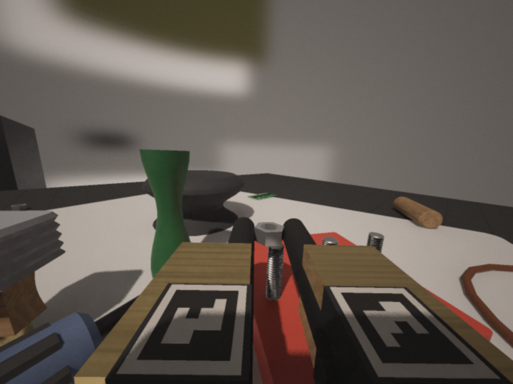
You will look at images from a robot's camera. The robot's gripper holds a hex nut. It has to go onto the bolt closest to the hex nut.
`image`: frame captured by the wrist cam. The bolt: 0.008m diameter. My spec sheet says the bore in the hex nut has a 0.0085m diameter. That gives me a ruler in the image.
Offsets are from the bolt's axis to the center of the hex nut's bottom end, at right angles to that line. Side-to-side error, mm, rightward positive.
-4 mm
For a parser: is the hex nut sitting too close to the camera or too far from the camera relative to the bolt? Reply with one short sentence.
It is too close to the camera.
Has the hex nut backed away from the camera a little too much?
No
